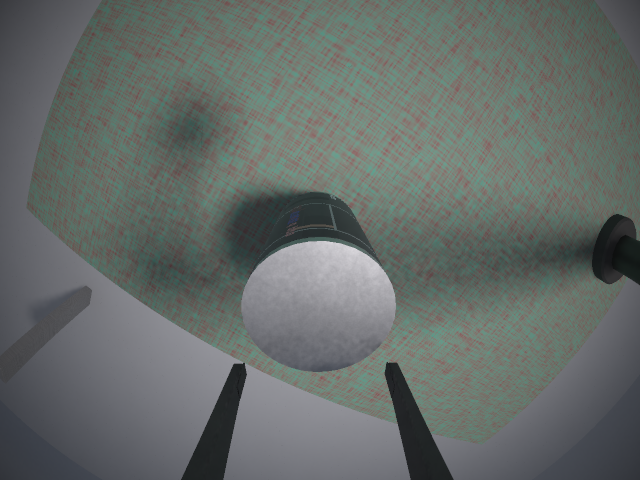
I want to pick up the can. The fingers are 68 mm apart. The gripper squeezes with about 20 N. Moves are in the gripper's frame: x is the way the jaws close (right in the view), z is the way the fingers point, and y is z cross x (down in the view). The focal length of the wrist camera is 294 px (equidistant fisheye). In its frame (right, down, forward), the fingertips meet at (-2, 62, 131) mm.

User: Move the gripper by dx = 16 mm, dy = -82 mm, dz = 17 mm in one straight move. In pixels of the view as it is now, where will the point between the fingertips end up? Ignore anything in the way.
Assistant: (353, 191)

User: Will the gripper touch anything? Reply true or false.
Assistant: true
